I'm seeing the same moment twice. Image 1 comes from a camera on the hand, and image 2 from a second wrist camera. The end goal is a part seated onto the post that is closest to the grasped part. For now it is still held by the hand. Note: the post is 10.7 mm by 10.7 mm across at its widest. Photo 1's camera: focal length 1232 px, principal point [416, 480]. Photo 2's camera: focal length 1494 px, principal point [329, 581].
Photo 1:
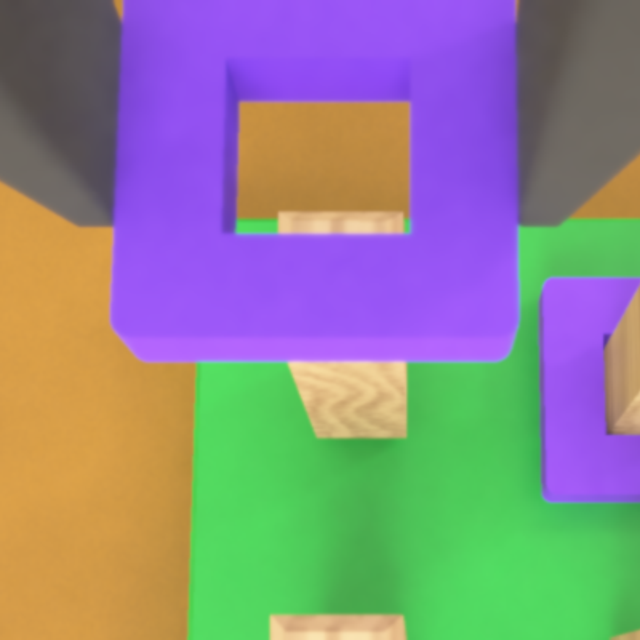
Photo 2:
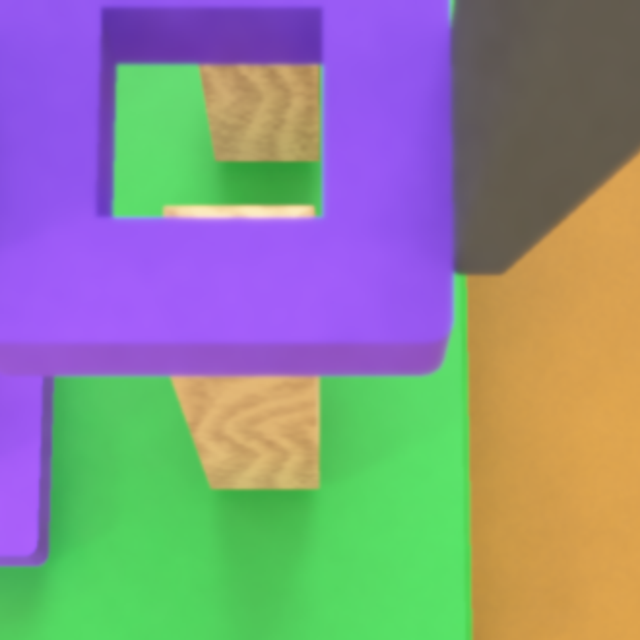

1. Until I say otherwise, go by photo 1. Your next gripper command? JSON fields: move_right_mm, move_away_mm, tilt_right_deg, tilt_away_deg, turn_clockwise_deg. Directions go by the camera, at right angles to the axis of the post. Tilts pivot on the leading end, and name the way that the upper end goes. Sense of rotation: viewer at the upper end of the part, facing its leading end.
{"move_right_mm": 0.0, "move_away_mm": 0.0, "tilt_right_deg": 0, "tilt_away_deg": 0, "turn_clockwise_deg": 0}
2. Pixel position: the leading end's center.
[324, 182]
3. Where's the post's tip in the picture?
[339, 266]
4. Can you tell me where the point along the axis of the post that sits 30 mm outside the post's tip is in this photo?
[309, 96]
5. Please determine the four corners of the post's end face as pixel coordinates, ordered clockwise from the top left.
[293, 221], [386, 221], [386, 311], [291, 311]
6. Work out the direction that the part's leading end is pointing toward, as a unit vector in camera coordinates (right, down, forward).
[0.00, 0.16, 0.99]
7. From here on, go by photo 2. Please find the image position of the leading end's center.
[219, 162]
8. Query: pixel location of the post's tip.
[237, 270]
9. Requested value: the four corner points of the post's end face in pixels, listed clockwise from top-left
[181, 216], [294, 216], [293, 325], [179, 325]
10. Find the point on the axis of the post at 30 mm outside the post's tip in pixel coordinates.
[200, 52]
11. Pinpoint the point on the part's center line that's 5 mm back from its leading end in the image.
[212, 122]
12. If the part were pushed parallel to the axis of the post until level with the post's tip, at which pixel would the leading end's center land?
[237, 270]
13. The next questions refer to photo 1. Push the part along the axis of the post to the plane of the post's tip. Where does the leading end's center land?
[339, 266]
